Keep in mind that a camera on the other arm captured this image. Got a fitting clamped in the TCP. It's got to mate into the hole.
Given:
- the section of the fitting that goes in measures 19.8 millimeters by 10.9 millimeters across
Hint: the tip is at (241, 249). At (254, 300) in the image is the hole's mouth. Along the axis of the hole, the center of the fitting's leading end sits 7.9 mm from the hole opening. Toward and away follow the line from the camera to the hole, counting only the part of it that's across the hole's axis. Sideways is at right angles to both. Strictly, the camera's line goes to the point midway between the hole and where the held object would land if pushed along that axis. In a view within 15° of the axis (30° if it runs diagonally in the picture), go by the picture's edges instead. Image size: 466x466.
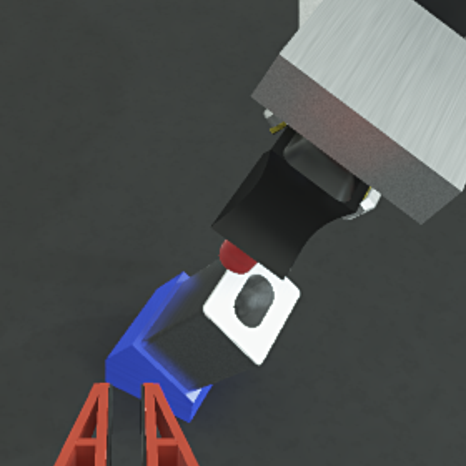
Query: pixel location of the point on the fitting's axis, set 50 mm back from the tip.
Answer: (345, 132)
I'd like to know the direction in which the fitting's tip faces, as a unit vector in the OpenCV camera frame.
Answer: [-0.33, 0.42, 0.84]
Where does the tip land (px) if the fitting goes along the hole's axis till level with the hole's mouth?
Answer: (224, 259)
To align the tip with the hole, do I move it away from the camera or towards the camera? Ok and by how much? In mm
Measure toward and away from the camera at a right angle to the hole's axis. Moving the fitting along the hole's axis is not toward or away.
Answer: away, 2 mm
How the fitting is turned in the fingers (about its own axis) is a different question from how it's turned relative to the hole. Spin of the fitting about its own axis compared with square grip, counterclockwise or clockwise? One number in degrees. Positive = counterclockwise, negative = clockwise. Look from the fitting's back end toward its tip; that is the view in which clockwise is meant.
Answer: 0.1
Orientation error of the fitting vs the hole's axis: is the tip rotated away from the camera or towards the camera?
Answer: away
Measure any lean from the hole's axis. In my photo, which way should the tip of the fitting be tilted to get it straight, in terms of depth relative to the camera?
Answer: Toward the camera
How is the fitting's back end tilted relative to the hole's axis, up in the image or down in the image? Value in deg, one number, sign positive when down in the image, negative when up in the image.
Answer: -11.2
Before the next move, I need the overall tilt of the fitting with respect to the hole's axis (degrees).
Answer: 12.2 degrees
